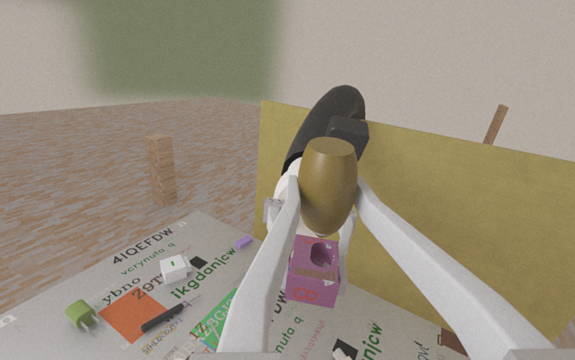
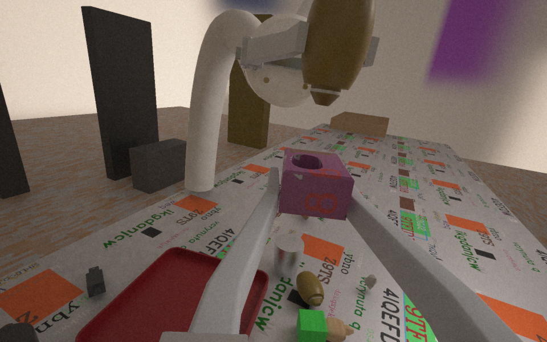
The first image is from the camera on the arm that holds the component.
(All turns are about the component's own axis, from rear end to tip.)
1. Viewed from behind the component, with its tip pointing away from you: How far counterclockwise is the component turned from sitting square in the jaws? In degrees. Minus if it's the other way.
0
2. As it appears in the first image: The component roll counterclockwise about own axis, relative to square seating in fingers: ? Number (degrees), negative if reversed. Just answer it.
0
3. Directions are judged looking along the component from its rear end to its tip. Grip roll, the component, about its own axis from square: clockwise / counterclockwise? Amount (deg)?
0 deg
